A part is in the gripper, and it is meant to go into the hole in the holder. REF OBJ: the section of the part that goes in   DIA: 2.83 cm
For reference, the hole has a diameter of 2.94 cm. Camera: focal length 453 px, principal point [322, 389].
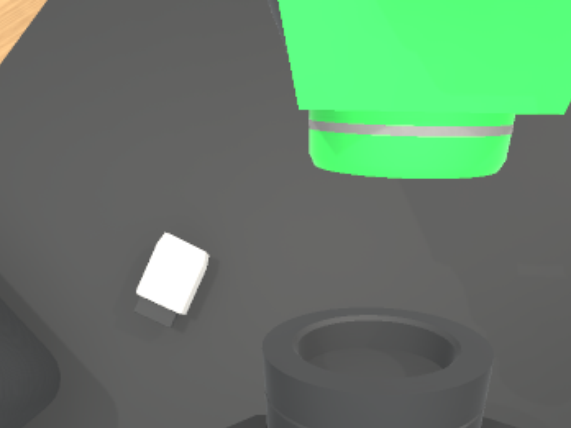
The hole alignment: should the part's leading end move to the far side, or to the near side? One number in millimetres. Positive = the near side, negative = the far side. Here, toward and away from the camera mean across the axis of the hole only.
-3.4
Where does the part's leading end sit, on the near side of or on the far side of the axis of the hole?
near side
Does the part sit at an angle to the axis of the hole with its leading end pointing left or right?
left
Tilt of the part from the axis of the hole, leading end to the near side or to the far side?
far side
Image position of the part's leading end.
[404, 165]
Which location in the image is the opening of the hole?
[375, 341]
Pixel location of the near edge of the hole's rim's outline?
[371, 375]
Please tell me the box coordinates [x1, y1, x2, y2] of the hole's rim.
[297, 316, 455, 375]
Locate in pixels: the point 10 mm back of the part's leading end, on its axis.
[412, 84]
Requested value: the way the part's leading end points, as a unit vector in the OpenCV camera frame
[-0.02, 0.84, 0.54]
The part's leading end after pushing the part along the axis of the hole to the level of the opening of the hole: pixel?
[390, 349]
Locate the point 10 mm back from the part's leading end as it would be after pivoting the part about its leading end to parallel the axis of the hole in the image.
[410, 85]
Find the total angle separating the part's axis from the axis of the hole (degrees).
5 degrees
